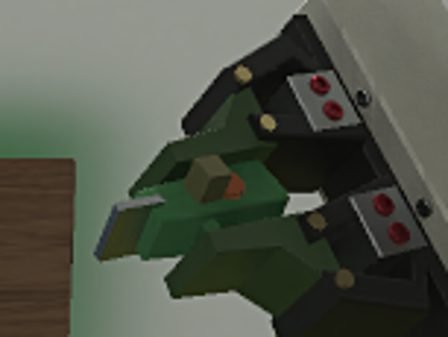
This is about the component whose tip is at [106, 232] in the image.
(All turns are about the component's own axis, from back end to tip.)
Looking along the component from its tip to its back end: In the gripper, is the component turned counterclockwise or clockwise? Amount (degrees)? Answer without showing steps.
counterclockwise, 19°
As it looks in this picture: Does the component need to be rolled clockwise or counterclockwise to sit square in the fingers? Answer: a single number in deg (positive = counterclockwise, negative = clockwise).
-19
